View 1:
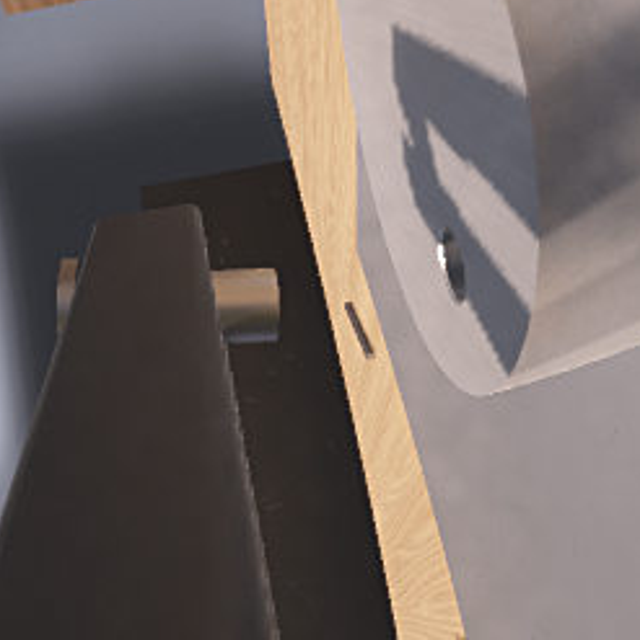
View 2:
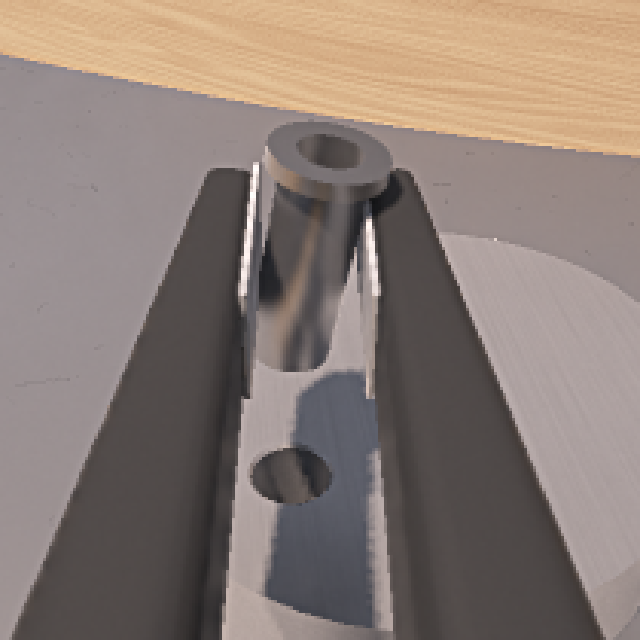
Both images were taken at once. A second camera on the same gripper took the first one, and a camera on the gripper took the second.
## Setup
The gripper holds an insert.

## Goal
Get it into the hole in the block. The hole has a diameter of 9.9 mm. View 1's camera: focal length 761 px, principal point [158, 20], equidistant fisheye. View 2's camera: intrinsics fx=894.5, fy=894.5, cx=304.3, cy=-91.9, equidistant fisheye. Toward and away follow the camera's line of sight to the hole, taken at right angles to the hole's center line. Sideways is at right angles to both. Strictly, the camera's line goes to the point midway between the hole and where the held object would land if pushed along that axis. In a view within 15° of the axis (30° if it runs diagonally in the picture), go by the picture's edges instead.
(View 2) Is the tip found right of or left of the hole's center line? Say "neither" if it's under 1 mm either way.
neither
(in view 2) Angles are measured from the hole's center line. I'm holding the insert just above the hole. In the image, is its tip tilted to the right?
No
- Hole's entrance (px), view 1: [451, 265]
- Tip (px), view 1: [274, 305]
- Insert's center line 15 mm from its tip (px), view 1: [152, 308]
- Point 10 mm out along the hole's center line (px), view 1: [376, 283]
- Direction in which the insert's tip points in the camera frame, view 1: [1.00, -0.02, -0.01]
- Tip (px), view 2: [288, 344]
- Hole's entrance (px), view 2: [291, 473]
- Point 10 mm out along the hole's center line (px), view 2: [290, 422]
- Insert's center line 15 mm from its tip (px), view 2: [311, 240]
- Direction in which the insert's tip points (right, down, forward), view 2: [-0.17, 0.96, 0.23]
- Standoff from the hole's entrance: 23 mm
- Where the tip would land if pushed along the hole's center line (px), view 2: [290, 473]
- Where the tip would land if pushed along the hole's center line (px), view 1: [451, 265]
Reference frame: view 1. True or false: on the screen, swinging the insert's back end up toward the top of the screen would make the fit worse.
True
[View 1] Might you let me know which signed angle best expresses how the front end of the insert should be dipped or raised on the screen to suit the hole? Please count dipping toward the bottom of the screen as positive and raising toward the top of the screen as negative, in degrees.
-8°
